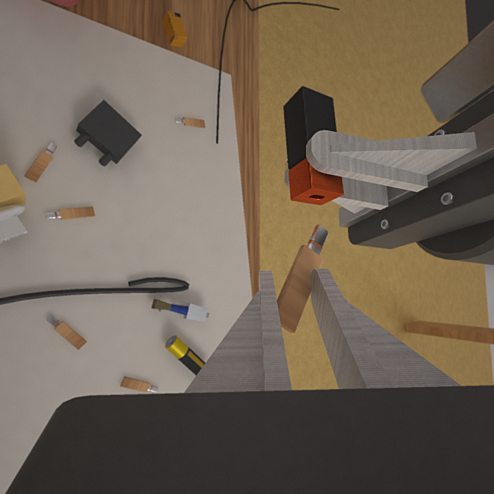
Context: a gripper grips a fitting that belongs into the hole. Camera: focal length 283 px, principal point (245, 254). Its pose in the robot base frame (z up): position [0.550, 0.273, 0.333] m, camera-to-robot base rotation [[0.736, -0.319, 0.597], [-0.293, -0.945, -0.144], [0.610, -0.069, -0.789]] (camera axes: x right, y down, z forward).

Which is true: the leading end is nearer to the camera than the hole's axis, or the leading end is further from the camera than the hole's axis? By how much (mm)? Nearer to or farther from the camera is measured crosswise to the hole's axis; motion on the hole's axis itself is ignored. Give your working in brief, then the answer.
Leading end at (322, 228), hole at (316, 197)
Gap along the axis ≈ 13.8 mm
Pushed straight in, it lands at (318, 196)
Its miss has a component of 0.8 px nearer to the camera
Scale that way ≈ 0.85 px/mm
Offset = 0.8 / 0.85 = 0.9 mm
=> Nearer, 0.9 mm

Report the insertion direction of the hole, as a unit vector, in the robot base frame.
[0.38, 0.92, -0.10]

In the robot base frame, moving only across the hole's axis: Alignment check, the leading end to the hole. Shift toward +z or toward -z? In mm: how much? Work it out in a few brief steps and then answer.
Move to the right ≈ -0.8 mm, along [0.58, -0.16, 0.80]
Move further from the camera ≈ 0.9 mm, along [0.72, -0.36, -0.59]
z: -0.8 × 0.8 + 0.9 × -0.59 = -1.2 mm
=> -z, 1.2 mm

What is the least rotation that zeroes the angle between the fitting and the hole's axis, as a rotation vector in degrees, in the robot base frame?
[-4, 5, 32]

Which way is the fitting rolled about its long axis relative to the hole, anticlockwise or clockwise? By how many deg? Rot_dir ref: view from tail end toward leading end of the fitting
Can't tell exactly from this view: somewhere between 2° clockwise and 27° anticlockwise. I'd look again from closer, or from another side.

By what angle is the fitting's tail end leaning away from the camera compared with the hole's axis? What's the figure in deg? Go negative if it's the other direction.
-24

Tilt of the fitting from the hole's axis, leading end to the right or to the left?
Right

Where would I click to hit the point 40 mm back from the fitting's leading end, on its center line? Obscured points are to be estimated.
(284, 318)

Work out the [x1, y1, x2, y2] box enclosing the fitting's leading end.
[316, 224, 327, 232]

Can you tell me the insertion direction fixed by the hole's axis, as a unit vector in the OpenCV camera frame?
[-0.05, -0.98, 0.17]

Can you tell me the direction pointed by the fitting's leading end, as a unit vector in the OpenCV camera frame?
[0.43, -0.81, 0.40]

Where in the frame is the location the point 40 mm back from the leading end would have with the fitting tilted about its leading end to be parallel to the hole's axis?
(331, 331)
